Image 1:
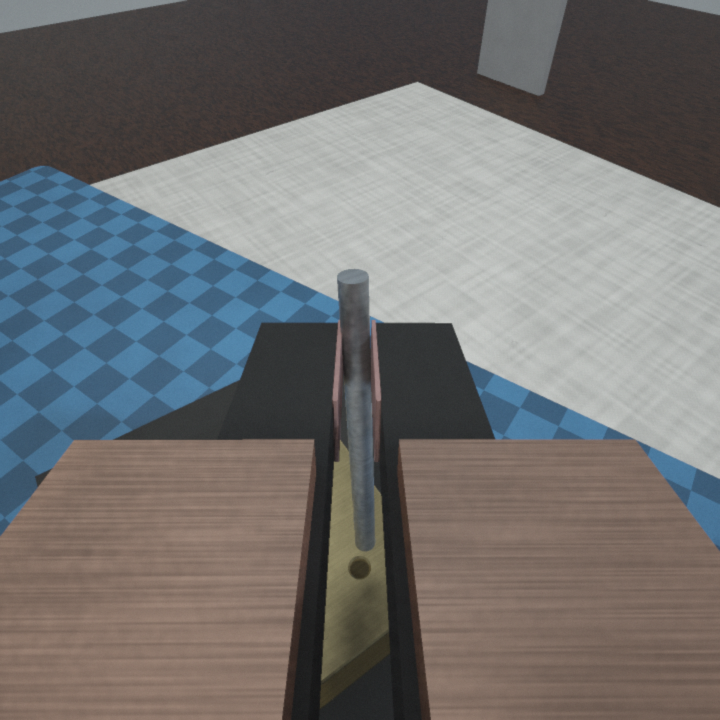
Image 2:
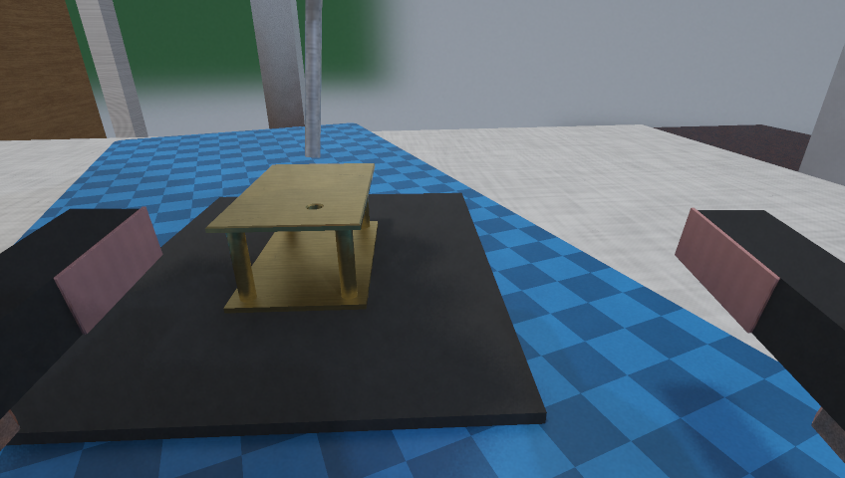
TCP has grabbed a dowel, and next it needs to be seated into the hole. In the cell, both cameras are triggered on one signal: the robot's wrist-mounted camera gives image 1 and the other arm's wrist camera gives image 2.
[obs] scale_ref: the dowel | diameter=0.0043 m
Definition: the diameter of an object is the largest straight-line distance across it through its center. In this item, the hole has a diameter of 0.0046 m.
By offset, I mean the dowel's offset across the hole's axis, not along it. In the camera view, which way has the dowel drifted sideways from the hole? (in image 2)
To the right

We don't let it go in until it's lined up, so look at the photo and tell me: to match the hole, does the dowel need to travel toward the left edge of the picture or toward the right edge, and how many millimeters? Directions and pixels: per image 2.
Toward the left edge, 1 mm

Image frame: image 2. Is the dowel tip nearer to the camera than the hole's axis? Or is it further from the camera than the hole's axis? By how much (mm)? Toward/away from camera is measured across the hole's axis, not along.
1 mm nearer

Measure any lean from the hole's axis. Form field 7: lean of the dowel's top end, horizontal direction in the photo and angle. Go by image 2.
Right, 6.7°

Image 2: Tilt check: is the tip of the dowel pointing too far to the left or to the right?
left

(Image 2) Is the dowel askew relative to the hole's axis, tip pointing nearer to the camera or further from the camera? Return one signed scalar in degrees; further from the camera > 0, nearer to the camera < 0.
-8.3

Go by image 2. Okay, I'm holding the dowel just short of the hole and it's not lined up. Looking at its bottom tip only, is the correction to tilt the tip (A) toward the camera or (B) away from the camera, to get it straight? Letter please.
B
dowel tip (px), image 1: [365, 542]
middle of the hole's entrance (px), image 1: [359, 567]
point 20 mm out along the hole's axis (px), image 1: [358, 533]
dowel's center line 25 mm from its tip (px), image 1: [361, 465]
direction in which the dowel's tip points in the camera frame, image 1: [0.03, 0.79, 0.61]
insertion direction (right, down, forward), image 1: [0.01, 0.67, 0.74]
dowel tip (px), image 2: [312, 156]
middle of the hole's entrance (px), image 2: [314, 206]
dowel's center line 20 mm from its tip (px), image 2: [313, 83]
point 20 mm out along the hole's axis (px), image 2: [306, 140]
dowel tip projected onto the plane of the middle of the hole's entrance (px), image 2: [318, 207]
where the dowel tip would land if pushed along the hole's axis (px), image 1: [365, 567]

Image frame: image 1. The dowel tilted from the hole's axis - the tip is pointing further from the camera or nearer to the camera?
nearer

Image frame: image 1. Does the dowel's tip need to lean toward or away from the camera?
It needs to lean away from the camera.
